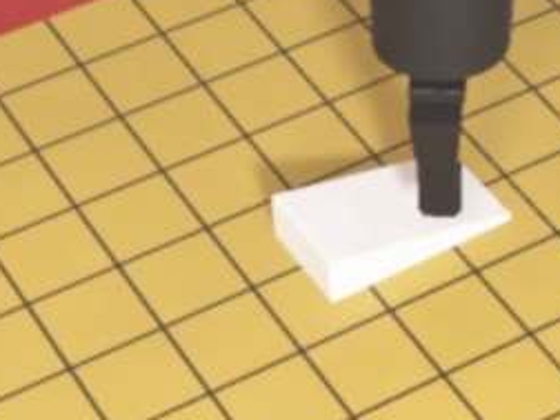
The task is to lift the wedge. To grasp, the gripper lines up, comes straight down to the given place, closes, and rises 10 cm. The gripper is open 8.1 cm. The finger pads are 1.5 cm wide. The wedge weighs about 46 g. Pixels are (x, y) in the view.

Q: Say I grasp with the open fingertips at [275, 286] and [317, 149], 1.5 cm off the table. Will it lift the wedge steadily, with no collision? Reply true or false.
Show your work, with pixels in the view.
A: Way in: clear.
The fingers overlap it by 0.8 cm from their tips.
They meet a corner or a slope.
That's too steep for friction to hold.
Answer: false
